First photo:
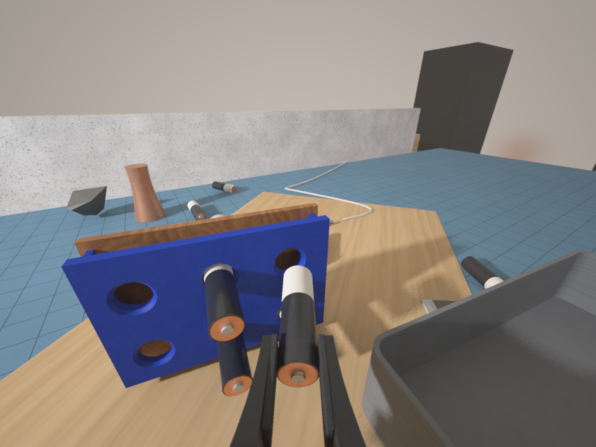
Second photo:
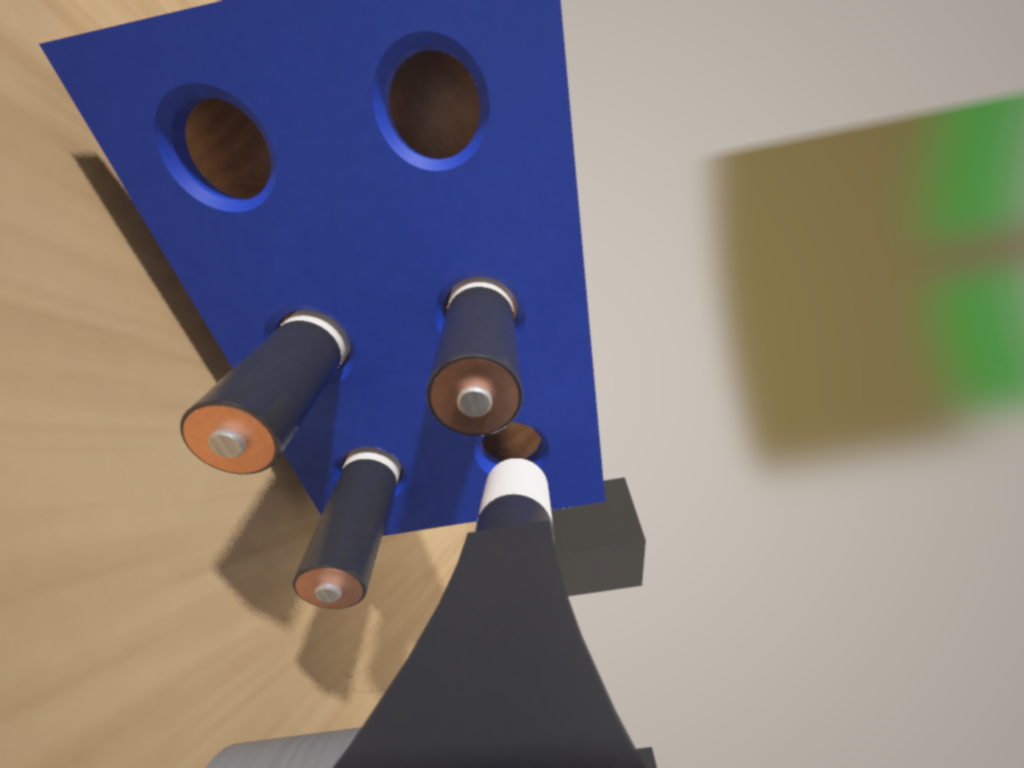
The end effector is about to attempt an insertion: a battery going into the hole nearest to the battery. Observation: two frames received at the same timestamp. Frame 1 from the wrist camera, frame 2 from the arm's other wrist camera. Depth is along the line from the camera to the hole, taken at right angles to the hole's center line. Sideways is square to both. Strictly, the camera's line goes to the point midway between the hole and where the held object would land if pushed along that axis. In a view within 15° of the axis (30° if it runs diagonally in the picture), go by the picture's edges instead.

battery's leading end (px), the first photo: [298, 276]
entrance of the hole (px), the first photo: [290, 262]
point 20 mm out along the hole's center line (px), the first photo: [303, 285]
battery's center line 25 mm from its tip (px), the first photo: [298, 315]
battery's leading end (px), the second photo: [516, 487]
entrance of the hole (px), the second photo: [511, 451]
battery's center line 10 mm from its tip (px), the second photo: [515, 507]
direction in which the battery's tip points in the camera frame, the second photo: [0.03, -0.17, 0.99]
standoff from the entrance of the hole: 13.7 mm
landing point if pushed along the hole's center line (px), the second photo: [514, 449]
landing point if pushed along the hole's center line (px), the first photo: [288, 261]
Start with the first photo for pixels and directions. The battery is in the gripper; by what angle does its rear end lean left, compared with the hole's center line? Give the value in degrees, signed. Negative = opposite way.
20
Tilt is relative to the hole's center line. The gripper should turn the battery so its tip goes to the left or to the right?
So the tip goes to the left.
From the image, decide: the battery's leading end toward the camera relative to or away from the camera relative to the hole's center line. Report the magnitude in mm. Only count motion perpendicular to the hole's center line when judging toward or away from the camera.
0.9 mm toward
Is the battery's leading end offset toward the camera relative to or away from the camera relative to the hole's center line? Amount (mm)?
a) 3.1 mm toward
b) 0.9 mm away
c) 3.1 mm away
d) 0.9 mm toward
d
